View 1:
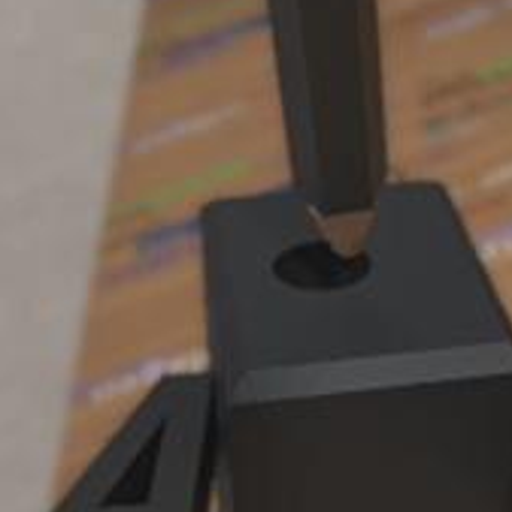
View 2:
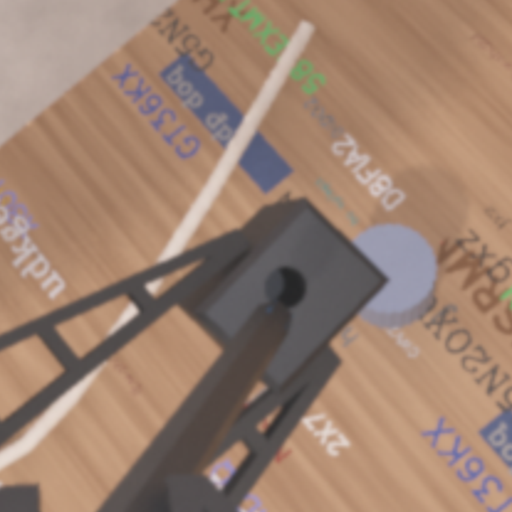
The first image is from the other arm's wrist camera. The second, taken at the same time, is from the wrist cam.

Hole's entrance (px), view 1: x=322, y=265
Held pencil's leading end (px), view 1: x=349, y=266
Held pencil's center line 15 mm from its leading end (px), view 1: x=337, y=150
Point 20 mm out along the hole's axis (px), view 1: x=317, y=64
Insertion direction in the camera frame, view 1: [-0.01, 0.91, 0.41]
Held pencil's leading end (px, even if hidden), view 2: x=281, y=307
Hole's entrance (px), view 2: x=285, y=287
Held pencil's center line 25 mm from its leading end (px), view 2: x=261, y=335
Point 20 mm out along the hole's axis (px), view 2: x=303, y=291
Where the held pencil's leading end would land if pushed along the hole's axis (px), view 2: x=280, y=306
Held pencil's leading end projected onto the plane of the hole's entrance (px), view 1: x=350, y=283
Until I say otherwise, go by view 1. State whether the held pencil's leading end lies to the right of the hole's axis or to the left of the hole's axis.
Right
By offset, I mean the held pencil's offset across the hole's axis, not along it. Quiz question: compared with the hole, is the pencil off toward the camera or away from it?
Toward it
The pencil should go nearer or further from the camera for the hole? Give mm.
Further, 3 mm.
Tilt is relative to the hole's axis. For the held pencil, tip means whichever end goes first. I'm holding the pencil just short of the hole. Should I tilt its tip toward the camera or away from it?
Toward the camera.
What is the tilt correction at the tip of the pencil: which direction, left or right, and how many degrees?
Left, 3°
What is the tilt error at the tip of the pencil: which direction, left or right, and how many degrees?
Right, 3°
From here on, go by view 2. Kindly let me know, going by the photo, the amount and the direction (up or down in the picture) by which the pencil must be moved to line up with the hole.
Up, 4 mm
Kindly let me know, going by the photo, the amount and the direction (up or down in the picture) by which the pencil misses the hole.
Down, 4 mm
